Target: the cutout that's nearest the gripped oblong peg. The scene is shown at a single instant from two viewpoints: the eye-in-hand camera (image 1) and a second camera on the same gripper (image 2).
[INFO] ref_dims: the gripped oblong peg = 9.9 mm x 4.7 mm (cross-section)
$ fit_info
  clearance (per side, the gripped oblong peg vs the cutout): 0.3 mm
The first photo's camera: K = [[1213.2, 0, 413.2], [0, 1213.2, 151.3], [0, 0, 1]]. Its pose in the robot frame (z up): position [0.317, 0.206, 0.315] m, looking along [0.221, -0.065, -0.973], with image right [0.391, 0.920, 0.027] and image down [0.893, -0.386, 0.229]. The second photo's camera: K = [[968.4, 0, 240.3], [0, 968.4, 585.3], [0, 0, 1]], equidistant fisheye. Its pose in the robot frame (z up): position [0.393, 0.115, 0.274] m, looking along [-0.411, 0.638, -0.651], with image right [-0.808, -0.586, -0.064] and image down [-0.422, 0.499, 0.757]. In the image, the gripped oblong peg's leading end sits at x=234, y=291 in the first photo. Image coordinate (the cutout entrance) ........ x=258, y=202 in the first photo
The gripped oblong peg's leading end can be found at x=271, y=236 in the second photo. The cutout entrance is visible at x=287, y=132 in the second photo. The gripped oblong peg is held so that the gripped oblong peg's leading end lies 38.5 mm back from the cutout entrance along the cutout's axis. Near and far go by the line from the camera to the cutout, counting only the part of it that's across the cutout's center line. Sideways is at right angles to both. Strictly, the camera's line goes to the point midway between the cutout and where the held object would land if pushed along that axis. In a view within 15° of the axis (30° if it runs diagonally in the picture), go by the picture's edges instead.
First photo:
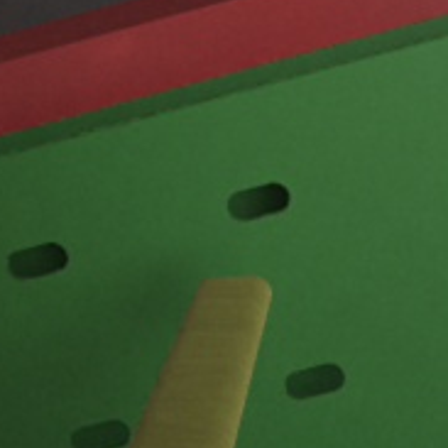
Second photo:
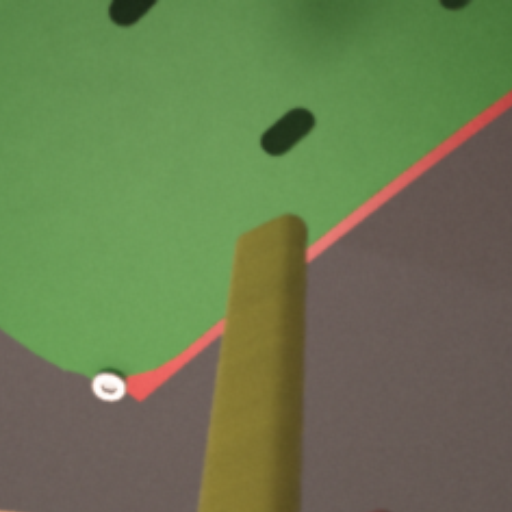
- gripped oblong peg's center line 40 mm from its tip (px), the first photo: x=187, y=427
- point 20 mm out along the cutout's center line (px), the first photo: x=245, y=239
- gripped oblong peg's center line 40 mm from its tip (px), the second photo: x=255, y=435
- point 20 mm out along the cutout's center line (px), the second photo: x=284, y=183
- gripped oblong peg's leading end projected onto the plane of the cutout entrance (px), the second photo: x=280, y=125
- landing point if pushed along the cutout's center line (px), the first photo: x=261, y=211
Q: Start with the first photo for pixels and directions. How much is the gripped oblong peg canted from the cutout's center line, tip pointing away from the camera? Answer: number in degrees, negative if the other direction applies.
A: 0
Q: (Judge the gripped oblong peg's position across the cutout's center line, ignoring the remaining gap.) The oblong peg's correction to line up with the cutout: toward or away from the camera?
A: Toward
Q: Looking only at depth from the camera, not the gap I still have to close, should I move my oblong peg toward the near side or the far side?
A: Toward the near side.
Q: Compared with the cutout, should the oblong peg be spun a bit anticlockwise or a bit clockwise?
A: anticlockwise
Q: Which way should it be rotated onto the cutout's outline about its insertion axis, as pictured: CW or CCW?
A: CCW
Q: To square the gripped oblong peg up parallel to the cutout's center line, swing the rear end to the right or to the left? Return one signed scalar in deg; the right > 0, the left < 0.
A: 0
